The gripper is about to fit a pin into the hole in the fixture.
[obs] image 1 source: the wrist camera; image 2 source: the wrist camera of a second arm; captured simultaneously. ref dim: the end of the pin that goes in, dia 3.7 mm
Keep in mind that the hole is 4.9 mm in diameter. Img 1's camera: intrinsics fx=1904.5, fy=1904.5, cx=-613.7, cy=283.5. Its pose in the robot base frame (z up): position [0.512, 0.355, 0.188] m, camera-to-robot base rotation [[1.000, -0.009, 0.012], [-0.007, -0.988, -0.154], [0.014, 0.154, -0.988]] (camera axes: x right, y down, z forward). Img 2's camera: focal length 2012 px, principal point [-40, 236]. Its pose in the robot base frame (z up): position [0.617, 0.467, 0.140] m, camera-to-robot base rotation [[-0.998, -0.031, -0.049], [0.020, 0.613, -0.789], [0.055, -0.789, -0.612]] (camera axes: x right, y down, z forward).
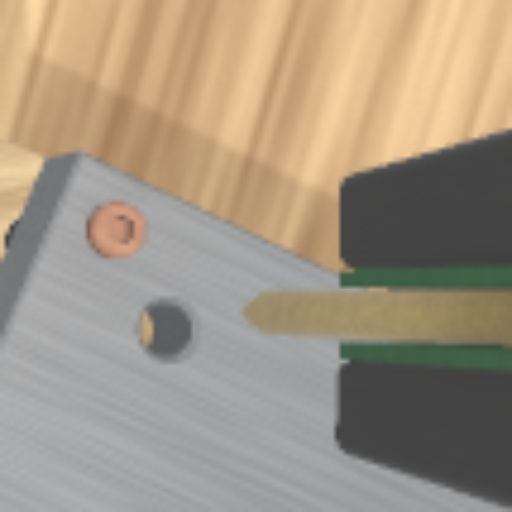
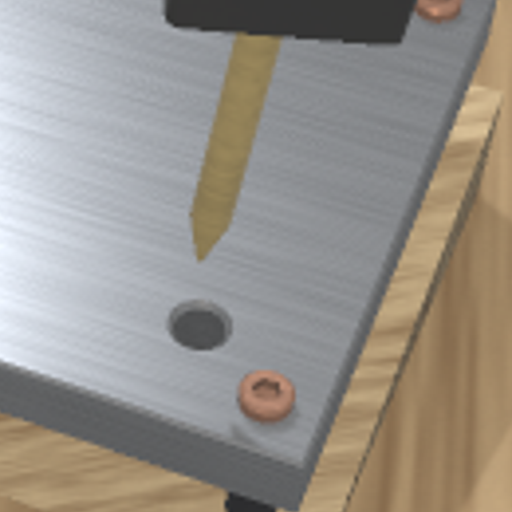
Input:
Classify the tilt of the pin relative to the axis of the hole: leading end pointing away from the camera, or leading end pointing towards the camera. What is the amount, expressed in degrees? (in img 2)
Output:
3° towards
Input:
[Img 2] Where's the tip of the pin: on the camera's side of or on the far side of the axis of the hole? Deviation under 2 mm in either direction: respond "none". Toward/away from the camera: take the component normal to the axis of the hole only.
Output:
none
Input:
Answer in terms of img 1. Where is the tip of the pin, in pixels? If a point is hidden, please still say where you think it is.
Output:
[244, 311]
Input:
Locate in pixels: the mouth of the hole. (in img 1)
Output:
[169, 329]
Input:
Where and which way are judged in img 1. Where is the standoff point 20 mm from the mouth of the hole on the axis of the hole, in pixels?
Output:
[296, 327]
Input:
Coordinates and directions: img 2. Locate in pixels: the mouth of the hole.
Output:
[199, 325]
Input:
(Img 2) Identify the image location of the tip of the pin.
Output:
[199, 260]
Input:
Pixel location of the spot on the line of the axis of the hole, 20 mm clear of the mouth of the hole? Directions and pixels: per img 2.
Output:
[213, 179]
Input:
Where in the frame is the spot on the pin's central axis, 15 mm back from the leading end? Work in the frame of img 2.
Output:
[231, 139]
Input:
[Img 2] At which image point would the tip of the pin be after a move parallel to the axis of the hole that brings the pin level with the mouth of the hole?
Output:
[192, 336]
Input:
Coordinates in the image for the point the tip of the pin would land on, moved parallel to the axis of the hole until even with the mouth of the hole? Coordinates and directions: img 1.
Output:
[177, 314]
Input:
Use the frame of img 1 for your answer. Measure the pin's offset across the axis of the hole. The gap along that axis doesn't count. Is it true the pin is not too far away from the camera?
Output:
No
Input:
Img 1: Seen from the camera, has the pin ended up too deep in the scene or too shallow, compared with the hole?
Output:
Too deep
